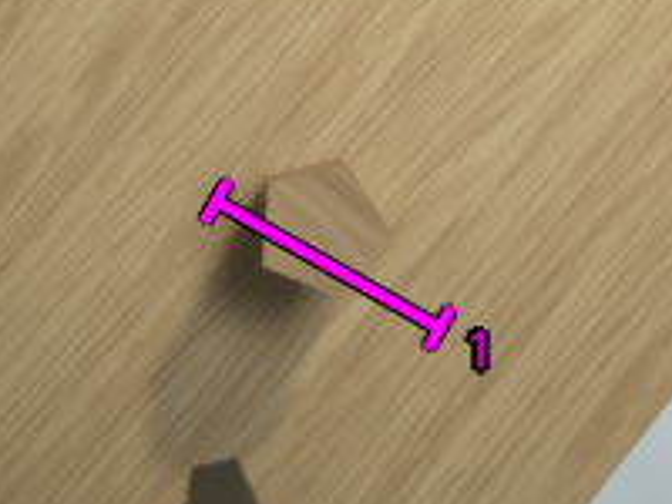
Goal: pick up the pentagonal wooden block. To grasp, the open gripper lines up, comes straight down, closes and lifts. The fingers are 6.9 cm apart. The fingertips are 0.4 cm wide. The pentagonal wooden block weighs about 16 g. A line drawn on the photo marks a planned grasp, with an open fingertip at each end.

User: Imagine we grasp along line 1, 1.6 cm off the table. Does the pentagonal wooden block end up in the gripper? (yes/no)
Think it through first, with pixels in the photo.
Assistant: Open fingertips: (216, 201) and (439, 328)
Way in: clear.
The fingers overlap it by 2.2 cm from their tips.
Width at the pads: 2.4 cm
Once gripped, the pads press on it about 20° from head-on.
Weight: about 16 g
Center of mass: (317, 221), 0.9 cm horizontally from the middle of where it's gripped
The pads can hold that.
Answer: yes
